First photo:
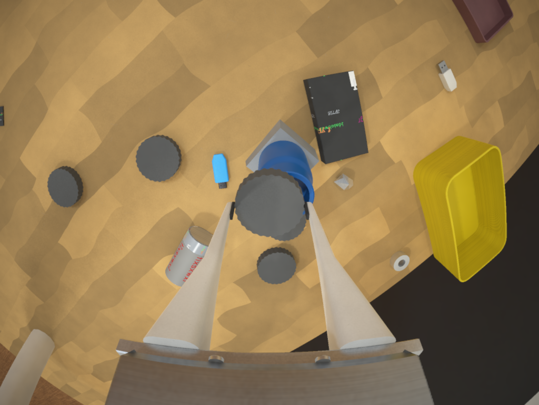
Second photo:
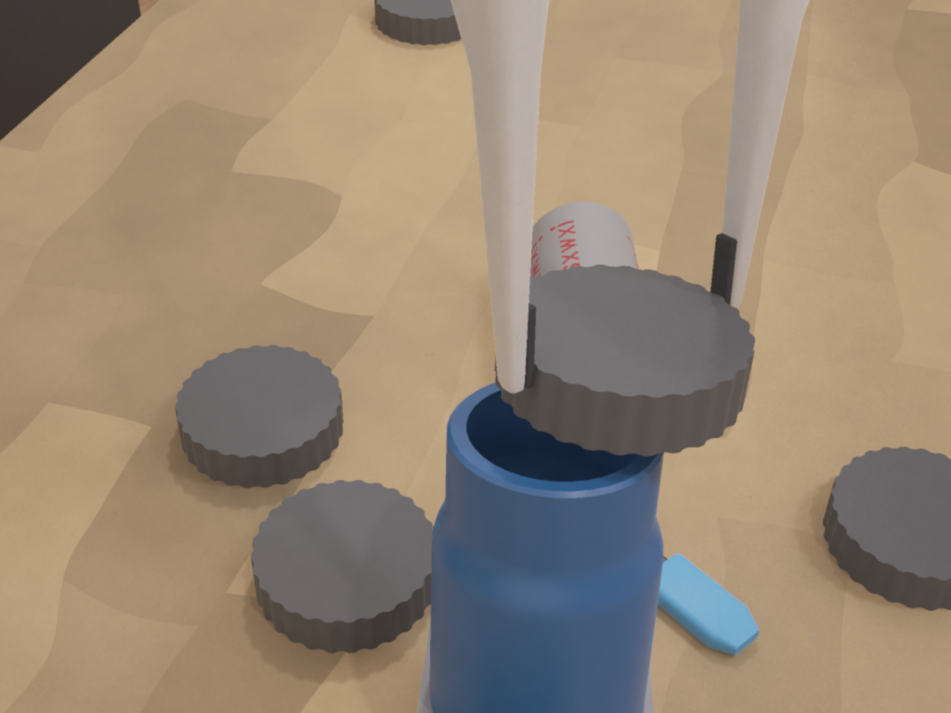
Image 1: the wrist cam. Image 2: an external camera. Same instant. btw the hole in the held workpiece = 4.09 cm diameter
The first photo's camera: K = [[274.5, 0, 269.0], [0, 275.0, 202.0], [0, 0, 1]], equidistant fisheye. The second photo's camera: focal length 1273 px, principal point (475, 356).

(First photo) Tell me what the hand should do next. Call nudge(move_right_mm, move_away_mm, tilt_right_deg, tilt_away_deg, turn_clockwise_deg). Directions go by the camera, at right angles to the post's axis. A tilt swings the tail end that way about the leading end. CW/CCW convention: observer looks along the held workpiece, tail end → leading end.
nudge(11.9, 3.2, 0, 3, 0)
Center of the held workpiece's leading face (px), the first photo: (269, 199)
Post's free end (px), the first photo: (286, 197)
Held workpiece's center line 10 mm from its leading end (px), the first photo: (269, 206)
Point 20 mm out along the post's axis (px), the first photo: (288, 212)
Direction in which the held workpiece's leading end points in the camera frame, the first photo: [0.00, -0.45, 0.89]
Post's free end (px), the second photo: (555, 428)
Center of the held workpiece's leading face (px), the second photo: (618, 381)
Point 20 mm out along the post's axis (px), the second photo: (562, 331)
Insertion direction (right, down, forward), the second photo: [-0.03, 0.86, 0.50]
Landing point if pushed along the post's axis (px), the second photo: (615, 414)
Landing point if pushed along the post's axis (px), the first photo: (269, 194)
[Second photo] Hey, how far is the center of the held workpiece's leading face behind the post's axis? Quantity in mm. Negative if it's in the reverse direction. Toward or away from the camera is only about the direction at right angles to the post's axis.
6.6
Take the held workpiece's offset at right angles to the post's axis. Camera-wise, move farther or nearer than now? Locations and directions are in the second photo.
Nearer
